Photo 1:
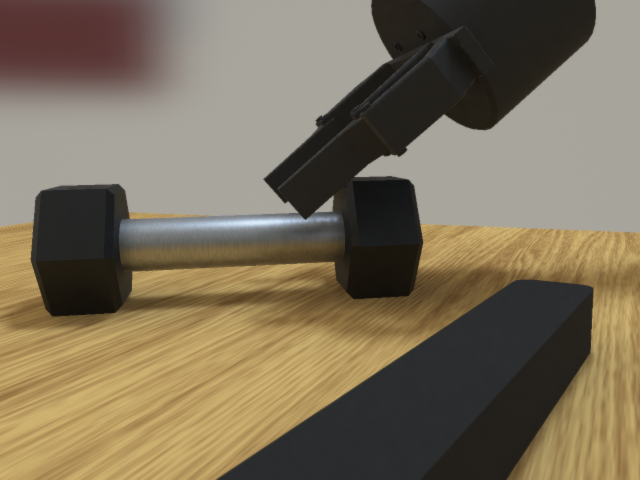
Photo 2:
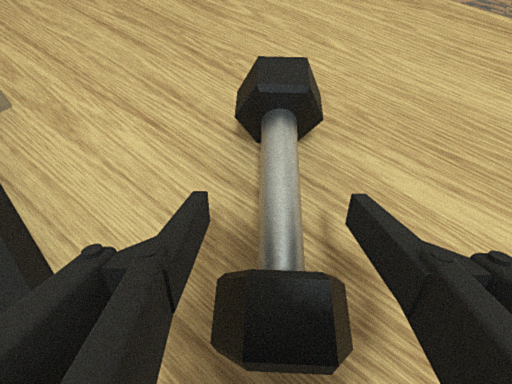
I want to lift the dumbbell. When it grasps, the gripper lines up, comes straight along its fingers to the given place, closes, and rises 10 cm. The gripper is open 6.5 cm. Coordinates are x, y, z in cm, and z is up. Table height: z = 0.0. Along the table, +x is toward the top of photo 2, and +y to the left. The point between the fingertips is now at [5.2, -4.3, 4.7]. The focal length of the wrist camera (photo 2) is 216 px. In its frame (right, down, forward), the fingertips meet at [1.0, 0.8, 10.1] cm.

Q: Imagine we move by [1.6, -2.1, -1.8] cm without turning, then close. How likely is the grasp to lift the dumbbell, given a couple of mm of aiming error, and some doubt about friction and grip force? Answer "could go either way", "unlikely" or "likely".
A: could go either way

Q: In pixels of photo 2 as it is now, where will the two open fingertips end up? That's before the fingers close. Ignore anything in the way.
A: [254, 192] and [367, 194]

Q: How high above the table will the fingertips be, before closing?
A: 2.9 cm

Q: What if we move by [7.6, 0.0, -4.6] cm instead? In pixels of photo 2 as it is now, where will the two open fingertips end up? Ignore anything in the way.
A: [228, 140] and [308, 141]

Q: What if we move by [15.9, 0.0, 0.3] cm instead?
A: [227, 14] and [311, 15]

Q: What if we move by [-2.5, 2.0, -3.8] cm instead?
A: [182, 272] and [295, 274]

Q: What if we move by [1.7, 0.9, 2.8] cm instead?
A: [175, 140] and [344, 142]

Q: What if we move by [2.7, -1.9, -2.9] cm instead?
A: [251, 184] and [352, 185]

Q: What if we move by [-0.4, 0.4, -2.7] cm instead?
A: [210, 231] and [324, 233]
